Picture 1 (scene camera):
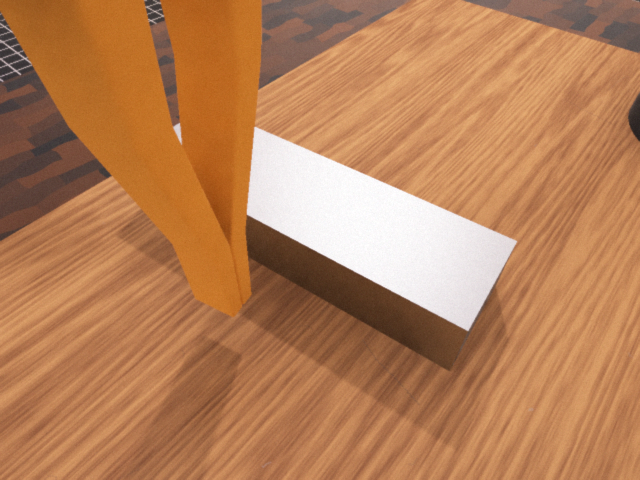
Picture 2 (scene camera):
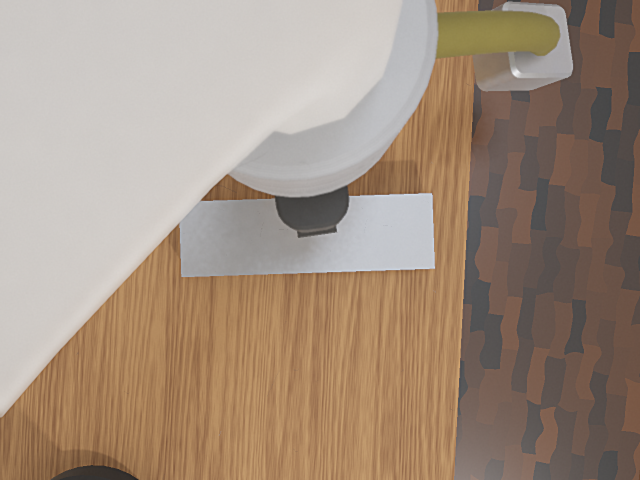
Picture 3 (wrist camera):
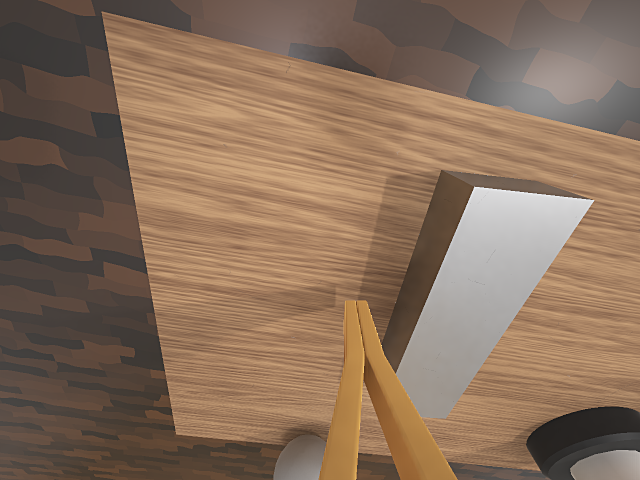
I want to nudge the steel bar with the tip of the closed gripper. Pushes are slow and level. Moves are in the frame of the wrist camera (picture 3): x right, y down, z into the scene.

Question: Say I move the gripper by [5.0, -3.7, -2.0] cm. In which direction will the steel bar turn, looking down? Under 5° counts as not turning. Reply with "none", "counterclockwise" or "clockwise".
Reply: clockwise
